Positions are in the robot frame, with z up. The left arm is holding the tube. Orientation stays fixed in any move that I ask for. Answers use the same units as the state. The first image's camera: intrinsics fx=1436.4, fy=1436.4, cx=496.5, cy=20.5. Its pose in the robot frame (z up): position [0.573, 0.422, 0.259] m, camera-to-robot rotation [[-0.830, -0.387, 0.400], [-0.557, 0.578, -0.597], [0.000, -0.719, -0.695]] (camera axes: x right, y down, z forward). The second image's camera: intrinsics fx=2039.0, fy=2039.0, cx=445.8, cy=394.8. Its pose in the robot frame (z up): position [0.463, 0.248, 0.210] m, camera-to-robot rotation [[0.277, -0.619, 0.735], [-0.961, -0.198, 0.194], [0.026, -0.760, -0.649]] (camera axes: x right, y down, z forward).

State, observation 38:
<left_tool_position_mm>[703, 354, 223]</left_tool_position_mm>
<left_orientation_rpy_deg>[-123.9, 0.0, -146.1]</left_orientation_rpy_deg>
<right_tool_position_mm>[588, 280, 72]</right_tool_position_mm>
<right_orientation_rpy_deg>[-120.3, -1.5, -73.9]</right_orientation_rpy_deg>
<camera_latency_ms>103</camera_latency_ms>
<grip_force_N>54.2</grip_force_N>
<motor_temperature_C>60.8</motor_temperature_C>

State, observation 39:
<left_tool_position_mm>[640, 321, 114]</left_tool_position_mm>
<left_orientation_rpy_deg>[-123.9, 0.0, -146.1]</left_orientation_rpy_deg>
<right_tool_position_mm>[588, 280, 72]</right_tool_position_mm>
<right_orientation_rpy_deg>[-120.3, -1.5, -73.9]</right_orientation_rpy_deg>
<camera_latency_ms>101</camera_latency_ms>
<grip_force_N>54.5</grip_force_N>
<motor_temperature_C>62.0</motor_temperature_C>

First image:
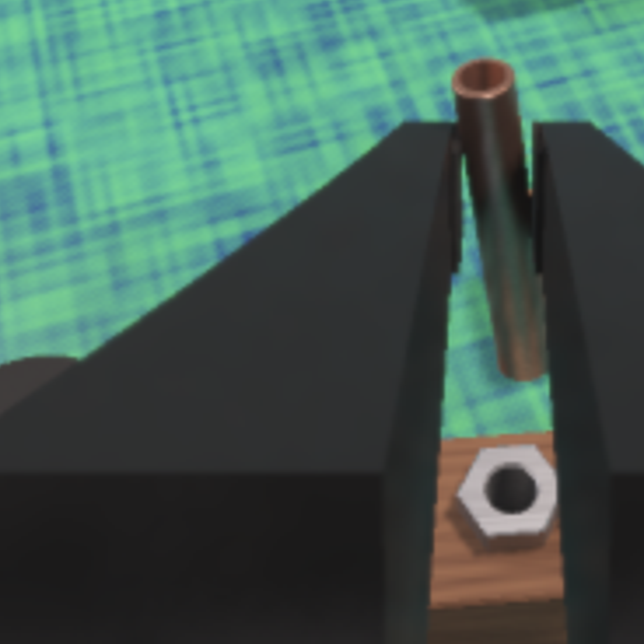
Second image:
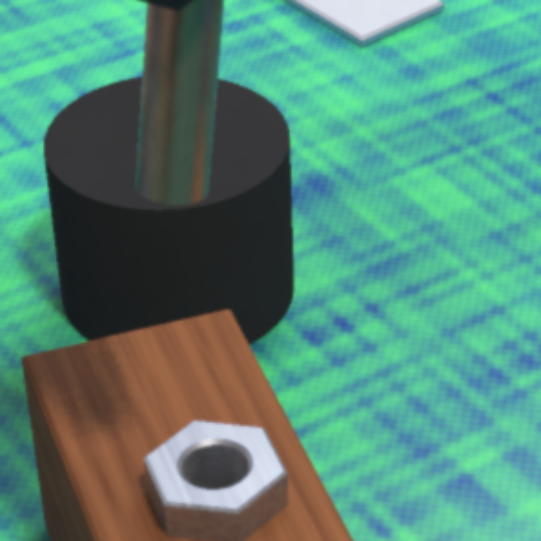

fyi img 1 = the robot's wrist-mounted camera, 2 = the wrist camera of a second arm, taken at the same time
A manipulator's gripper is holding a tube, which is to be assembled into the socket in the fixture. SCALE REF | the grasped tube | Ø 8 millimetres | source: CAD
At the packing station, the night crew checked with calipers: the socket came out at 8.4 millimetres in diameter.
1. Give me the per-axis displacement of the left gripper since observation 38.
[-63, -33, -109]
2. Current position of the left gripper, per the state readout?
[640, 321, 114]
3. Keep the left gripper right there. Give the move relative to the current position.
[0, 0, 0]
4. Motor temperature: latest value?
62.0 C
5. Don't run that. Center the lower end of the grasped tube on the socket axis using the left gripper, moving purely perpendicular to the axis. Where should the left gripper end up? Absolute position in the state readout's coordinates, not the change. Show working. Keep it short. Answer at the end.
Now at [640, 321, 114]
Move by [3, -2, 0]
x: 640 + 3 = 643
y: 321 - 2 = 319
z: 114 + 0 = 114
Final answer: [643, 319, 114]
